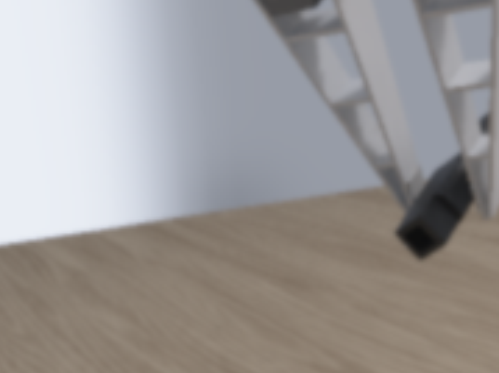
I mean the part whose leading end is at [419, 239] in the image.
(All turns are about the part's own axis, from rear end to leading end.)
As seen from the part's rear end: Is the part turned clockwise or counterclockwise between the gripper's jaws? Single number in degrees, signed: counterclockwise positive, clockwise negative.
-29
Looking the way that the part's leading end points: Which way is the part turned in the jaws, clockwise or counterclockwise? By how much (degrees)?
Clockwise, 29°
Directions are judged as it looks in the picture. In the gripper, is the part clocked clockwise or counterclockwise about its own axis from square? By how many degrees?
Counterclockwise, 29°
